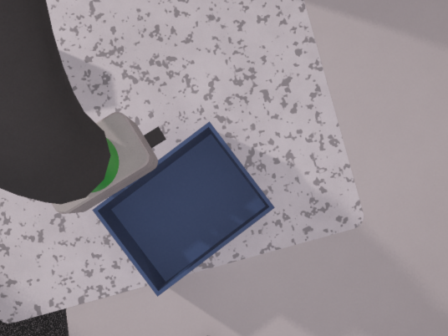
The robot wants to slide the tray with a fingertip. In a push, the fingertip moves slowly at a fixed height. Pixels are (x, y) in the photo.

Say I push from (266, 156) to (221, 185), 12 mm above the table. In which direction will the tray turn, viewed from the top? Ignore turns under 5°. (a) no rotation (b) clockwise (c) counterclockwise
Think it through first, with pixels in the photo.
In the photo, it goes mostly left.
The center of mass is at (186, 208).
The push's line passes through the center of mass.
Pushing left, through the center of mass, slides it with almost no turn.
Answer: a
